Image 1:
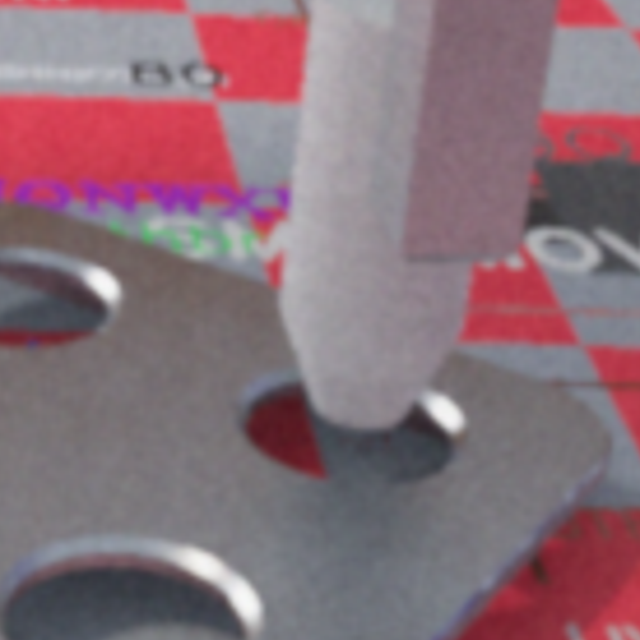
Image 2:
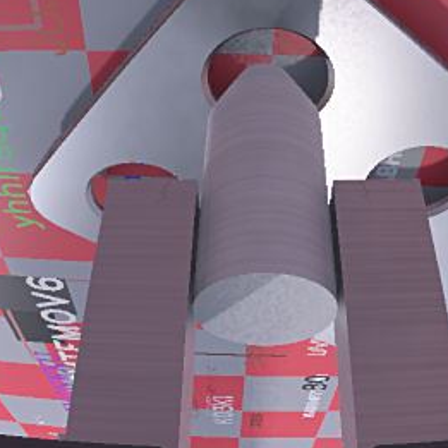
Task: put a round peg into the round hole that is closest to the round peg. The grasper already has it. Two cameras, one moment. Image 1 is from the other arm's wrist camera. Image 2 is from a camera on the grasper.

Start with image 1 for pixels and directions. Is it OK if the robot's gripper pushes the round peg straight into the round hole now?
Yes. It's lined up and straight, so guide it straight in.
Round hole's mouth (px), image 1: x=349, y=422
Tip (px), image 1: x=359, y=406
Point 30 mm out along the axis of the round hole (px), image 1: x=380, y=184
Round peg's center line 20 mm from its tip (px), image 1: x=379, y=248
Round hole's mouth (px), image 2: x=268, y=82
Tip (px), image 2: x=264, y=84
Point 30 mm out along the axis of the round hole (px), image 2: x=271, y=201
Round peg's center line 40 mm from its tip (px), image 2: x=265, y=256
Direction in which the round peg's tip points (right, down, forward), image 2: [0.01, -0.75, 0.66]
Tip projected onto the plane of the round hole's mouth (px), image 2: x=264, y=78
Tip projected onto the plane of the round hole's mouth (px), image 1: x=357, y=418
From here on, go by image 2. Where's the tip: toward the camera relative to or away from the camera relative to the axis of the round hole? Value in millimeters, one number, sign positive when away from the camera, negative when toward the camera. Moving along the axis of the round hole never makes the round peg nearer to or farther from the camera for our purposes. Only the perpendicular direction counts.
-1
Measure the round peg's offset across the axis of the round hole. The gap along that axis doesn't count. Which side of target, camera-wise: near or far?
Near.
